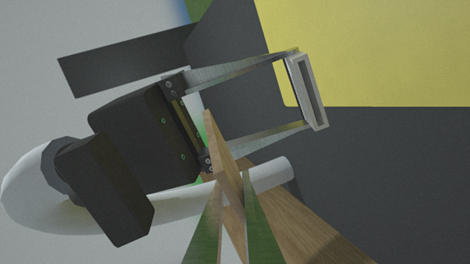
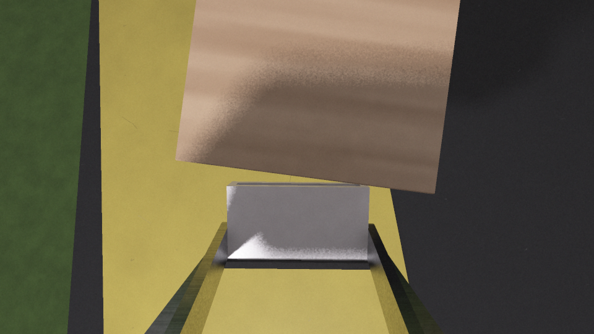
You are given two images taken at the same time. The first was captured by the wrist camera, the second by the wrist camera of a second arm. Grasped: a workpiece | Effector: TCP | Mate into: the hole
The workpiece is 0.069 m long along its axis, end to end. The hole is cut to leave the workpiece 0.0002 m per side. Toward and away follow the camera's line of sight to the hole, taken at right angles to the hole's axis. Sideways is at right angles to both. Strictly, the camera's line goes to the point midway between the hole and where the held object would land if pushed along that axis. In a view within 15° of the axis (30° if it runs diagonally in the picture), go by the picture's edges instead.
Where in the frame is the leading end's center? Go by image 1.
(220, 140)
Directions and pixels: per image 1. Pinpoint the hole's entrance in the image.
(311, 94)
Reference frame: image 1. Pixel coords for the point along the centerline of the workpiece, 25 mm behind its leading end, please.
(226, 160)
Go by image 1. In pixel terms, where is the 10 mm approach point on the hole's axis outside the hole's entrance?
(316, 98)
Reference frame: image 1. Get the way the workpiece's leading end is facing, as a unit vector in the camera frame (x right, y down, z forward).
[-0.19, -0.41, 0.89]
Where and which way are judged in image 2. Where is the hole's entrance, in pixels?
(298, 184)
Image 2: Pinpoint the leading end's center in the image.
(305, 177)
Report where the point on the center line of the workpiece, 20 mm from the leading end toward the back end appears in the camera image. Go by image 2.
(319, 71)
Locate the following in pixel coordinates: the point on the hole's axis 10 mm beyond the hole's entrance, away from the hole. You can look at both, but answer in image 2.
(298, 158)
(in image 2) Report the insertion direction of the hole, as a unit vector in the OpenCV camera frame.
[-0.01, 0.99, 0.12]
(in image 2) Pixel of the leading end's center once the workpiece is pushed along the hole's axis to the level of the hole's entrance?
(304, 246)
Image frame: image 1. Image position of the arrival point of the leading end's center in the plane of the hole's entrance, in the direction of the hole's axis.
(221, 132)
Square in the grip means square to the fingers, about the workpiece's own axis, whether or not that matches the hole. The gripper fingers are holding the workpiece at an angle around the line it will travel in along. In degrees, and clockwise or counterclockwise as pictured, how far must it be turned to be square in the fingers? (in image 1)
22 degrees, clockwise
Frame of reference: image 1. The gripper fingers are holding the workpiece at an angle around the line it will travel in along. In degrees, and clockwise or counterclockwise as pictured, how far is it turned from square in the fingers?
22 degrees, counterclockwise
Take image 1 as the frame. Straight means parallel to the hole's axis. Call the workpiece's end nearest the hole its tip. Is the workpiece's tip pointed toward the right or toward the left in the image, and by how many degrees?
Toward the left, 7°
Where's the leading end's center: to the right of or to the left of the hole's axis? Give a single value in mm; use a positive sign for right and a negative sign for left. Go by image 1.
-66
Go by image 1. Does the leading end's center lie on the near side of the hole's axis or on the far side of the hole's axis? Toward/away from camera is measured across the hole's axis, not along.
far side
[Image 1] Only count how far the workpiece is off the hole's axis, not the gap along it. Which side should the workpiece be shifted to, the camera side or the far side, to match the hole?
The camera side, 1 mm.
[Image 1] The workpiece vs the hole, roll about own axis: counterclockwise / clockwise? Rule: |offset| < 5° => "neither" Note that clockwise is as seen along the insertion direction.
neither
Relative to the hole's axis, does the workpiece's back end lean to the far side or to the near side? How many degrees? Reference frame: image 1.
7° to the far side
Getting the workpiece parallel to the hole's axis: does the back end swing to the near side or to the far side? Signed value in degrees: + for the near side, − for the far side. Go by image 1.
+7
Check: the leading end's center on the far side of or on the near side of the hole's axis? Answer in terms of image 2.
near side
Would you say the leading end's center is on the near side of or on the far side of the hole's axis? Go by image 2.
near side
